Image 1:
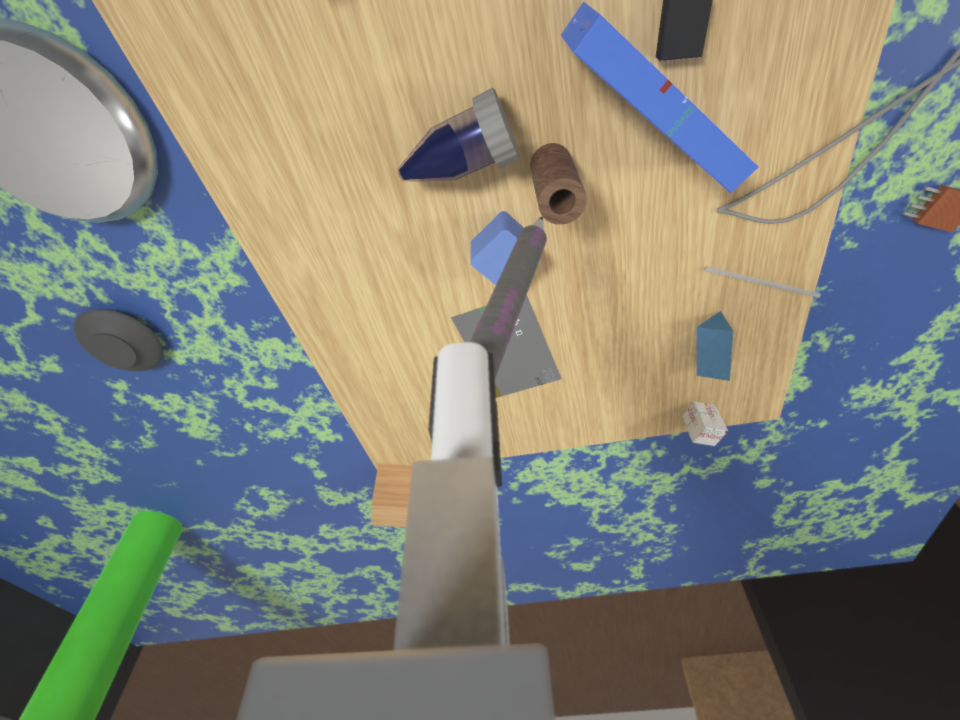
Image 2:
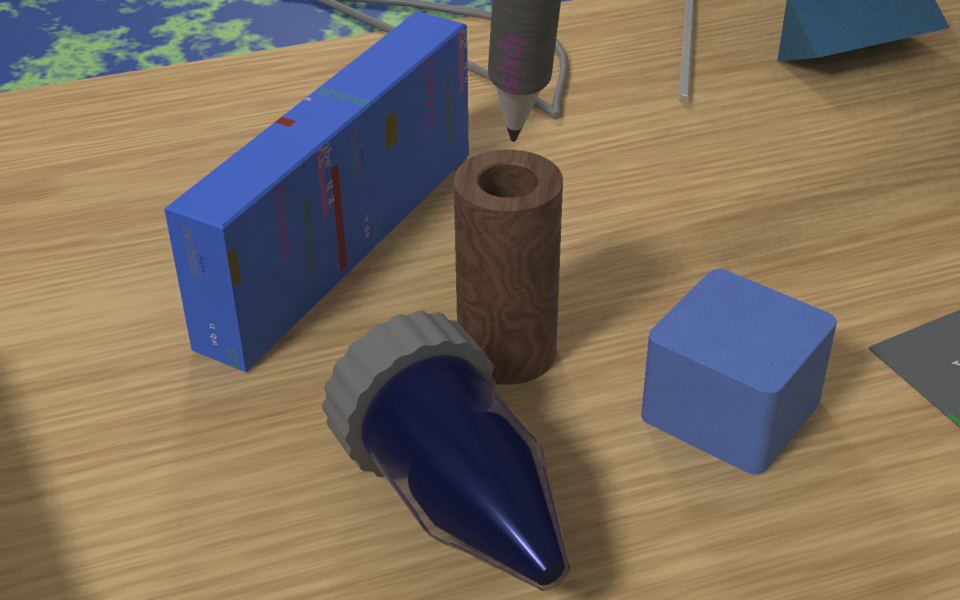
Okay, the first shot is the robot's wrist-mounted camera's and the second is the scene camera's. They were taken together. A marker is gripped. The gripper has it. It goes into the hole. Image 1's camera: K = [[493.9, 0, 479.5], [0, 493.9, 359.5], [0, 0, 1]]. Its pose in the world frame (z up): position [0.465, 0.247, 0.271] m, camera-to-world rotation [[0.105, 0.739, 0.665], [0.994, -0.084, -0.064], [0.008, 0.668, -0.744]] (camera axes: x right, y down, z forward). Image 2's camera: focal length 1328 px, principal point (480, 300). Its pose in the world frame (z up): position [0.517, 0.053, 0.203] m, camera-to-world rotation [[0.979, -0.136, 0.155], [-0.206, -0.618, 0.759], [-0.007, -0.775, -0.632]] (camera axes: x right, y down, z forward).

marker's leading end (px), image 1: (541, 217)
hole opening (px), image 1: (562, 202)
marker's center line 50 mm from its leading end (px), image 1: (516, 278)
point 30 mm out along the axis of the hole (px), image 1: (571, 232)
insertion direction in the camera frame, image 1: [-0.01, -0.67, 0.74]
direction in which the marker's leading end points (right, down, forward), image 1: [0.28, -0.66, 0.70]
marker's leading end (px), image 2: (513, 139)
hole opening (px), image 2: (508, 179)
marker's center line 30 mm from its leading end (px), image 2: (524, 25)
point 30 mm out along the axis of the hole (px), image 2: (509, 50)
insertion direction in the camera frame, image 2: [0.01, 0.77, 0.63]
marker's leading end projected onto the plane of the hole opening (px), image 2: (512, 211)
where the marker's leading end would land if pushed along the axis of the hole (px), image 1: (537, 201)

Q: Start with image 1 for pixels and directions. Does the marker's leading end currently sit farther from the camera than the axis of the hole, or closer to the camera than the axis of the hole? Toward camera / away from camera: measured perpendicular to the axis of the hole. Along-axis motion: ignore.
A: closer

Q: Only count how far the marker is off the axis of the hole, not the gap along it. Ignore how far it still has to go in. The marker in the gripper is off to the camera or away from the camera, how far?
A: To the camera, 4.3 mm.

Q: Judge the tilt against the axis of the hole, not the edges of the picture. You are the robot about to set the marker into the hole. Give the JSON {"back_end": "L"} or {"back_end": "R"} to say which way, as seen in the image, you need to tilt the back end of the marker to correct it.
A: {"back_end": "R"}
